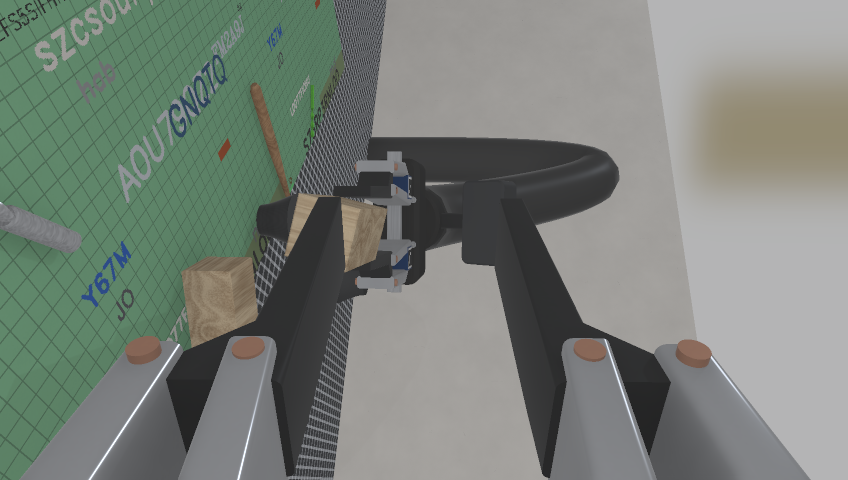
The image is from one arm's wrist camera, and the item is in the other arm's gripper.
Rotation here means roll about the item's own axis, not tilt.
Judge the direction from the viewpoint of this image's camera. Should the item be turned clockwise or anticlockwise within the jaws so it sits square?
Anticlockwise

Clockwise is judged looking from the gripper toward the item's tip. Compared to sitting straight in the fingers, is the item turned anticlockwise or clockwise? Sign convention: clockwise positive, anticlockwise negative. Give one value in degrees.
-14
